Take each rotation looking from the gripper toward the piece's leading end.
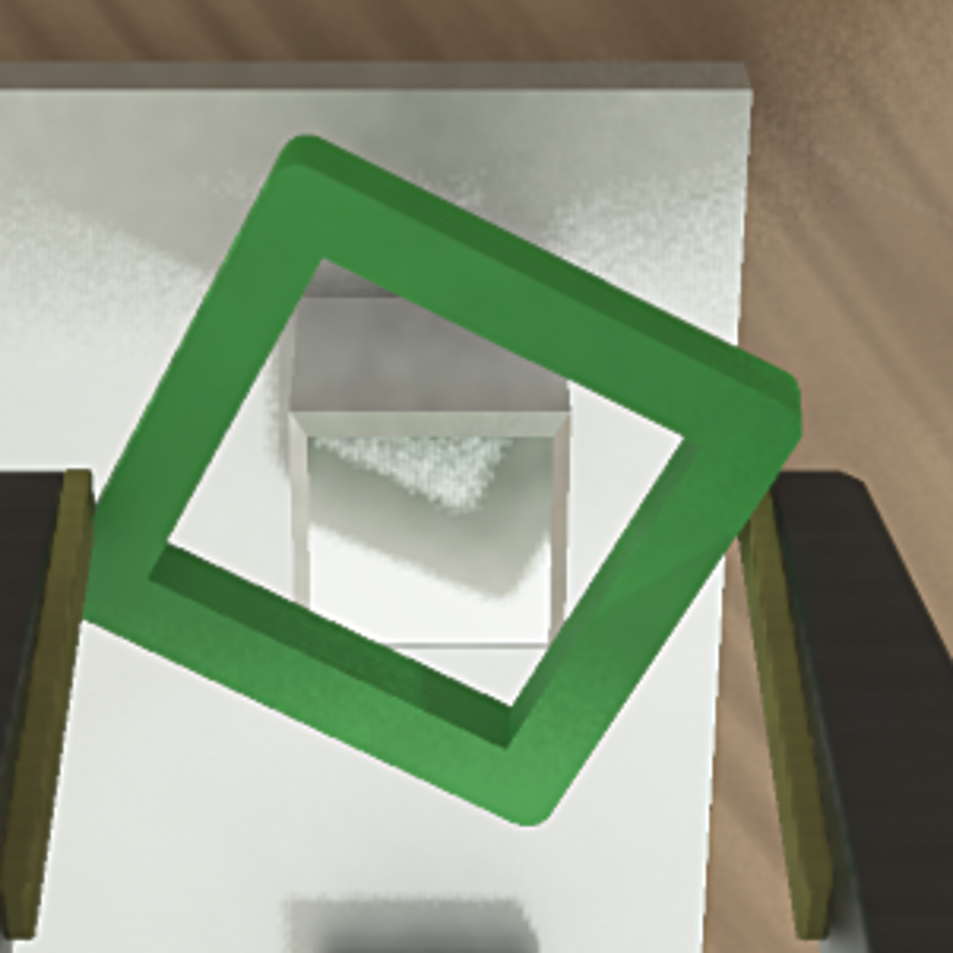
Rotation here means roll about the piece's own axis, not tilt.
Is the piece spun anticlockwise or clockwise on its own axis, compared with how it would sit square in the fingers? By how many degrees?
27° clockwise
